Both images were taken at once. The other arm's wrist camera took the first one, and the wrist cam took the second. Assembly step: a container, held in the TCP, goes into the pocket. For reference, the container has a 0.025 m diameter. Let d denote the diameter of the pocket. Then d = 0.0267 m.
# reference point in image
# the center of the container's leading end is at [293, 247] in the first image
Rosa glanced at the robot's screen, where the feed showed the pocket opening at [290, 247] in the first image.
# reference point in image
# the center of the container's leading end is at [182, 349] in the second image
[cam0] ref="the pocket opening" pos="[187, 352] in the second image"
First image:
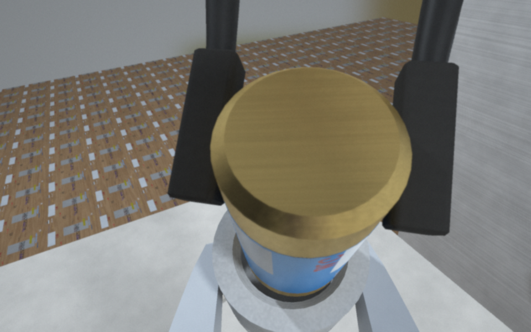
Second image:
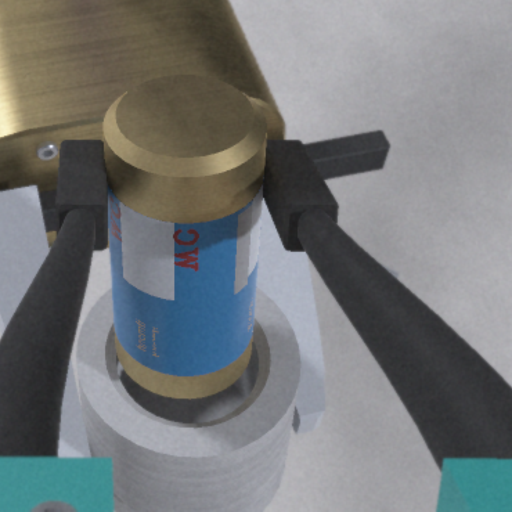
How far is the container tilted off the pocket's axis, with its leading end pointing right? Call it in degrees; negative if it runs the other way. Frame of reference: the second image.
1
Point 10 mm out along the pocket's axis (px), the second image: [188, 320]
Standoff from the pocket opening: 1.1 mm
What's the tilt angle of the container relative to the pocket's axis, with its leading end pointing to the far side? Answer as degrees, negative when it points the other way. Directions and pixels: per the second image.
-5
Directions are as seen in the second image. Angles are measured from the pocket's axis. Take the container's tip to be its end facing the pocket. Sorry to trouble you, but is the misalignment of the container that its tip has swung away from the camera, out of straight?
No
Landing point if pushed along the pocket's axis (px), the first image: [293, 248]
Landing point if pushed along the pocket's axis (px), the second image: [182, 352]
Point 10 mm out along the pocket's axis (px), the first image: [291, 233]
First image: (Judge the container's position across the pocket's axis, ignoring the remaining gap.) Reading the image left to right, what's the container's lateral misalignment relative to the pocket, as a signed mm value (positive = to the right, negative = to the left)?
+0.8 mm
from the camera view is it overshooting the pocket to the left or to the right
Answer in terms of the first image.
to the right
